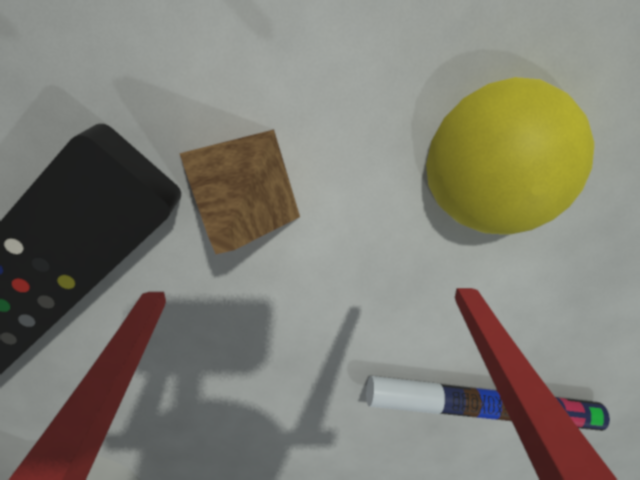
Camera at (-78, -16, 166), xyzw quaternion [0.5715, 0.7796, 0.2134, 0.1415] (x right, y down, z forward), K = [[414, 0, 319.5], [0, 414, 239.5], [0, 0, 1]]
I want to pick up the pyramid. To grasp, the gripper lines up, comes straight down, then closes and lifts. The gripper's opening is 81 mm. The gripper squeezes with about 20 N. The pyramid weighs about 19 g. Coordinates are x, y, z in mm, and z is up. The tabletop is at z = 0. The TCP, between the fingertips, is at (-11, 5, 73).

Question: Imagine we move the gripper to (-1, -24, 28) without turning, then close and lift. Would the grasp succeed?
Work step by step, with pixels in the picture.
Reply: Open fingertips: (117, 224) and (336, 222)
Their height above the table: 28 mm
Way in: clear.
The fingers overlap it by 21 mm from their tips.
Width at the pads: 21 mm
Once gripped, the pads press on it about 25° from head-on.
Weight: about 19 g
Center of mass: (237, 200), 3 mm horizontally from the middle of where it's gripped
The pads can hold that.
Answer: Yes
